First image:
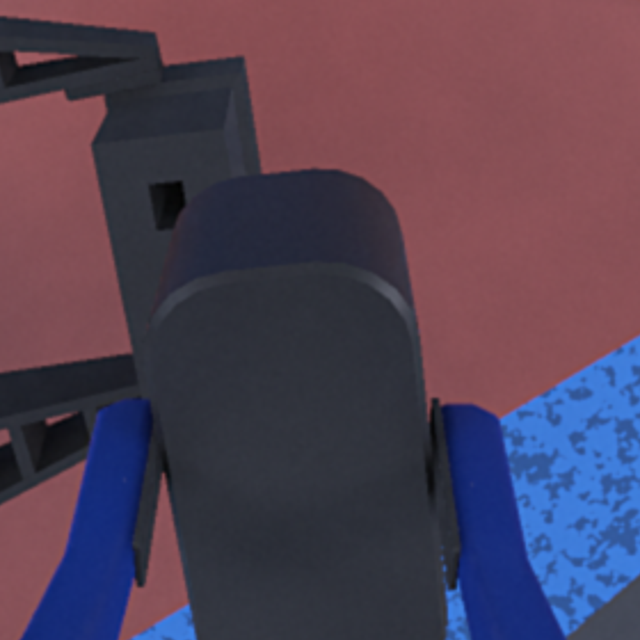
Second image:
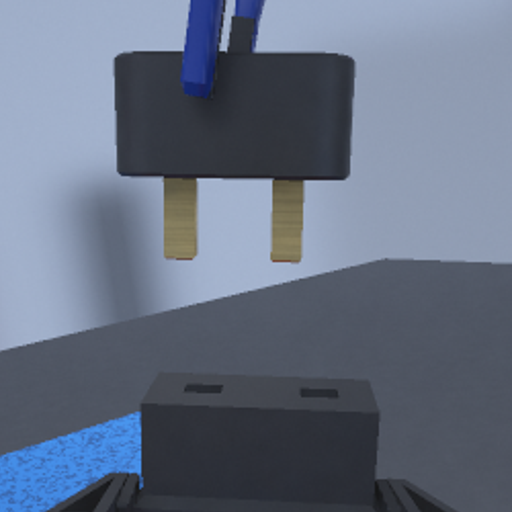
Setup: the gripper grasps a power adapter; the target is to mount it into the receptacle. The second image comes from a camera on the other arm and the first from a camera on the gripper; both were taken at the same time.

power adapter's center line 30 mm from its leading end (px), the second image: x=235, y=109
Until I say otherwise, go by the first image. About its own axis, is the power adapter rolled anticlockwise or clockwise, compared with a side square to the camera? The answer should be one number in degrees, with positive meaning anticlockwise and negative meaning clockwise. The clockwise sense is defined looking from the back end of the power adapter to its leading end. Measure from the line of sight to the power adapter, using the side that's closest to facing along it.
8
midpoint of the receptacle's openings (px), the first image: x=182, y=277
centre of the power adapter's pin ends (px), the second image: x=233, y=259
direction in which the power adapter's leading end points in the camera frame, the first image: [0.01, -0.33, 0.94]
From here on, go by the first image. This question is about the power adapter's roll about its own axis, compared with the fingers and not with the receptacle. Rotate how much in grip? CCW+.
-8°
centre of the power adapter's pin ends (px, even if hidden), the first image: x=305, y=292
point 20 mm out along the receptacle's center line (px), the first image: x=165, y=351
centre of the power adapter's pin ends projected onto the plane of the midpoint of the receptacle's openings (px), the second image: x=231, y=361
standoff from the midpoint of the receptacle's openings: 22.1 mm
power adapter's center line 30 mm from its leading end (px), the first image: x=303, y=440
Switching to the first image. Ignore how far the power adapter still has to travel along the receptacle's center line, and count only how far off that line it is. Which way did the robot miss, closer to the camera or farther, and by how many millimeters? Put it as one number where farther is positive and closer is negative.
-11.5 mm
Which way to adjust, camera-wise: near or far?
Far.
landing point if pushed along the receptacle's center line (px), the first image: x=305, y=216
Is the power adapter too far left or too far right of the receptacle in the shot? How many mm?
Right, 16.1 mm
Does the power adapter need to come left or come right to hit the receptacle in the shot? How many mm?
Left, 16.1 mm
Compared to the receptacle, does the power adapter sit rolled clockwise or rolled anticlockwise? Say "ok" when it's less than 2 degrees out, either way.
ok
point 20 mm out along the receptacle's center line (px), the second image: x=263, y=287
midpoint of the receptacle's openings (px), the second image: x=261, y=390
